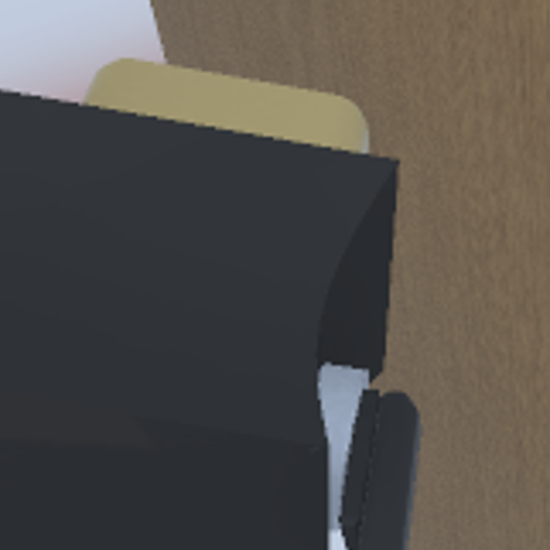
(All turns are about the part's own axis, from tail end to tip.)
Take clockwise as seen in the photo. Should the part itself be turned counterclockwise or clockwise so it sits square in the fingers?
Counterclockwise
